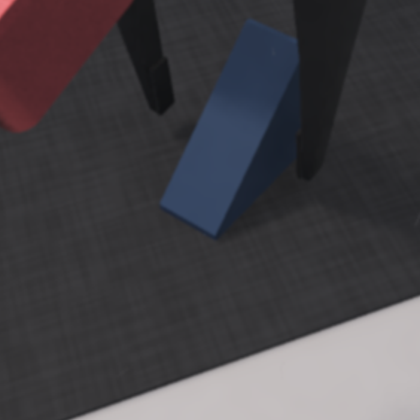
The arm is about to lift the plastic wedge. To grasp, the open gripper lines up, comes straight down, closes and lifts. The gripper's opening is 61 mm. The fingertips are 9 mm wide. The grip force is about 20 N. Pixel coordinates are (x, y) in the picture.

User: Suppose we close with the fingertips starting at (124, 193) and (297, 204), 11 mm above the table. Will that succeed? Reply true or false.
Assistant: false
